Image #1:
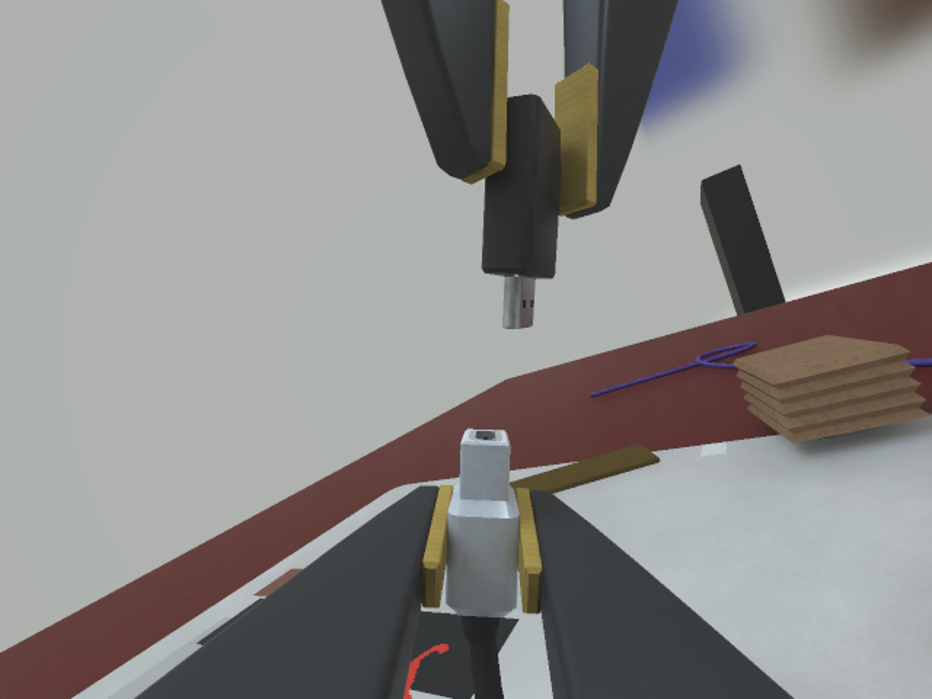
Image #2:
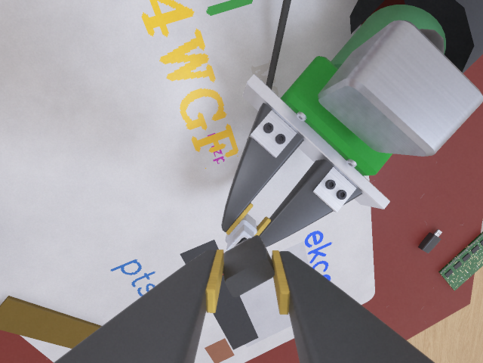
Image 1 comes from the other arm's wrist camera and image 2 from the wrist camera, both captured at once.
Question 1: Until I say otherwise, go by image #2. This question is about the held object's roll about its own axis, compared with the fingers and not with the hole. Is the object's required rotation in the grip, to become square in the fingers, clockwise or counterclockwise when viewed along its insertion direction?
Clockwise

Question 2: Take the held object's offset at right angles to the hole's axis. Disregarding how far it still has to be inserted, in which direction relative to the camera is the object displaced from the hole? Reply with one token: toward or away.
toward

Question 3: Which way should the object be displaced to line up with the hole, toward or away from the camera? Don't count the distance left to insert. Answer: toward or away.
away

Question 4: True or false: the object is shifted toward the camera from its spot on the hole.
True

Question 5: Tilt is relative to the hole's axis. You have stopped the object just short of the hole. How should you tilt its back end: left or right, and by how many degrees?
Left, 5°

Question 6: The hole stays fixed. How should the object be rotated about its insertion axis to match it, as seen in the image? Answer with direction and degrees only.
counterclockwise 21 degrees

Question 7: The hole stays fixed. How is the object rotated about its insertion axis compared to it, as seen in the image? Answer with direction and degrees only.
clockwise 21 degrees

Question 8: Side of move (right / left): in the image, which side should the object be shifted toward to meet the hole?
Left

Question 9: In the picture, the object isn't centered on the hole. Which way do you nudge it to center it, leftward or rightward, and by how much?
Leftward, 1.3 mm

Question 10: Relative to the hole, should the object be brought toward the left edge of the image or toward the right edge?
It should be brought toward the left edge.

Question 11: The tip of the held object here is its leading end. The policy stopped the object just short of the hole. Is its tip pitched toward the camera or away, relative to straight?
Its tip is pitched away from the camera.

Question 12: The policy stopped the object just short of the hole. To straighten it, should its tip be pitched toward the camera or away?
Its tip should be pitched toward the camera.

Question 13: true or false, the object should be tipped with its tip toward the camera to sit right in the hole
true
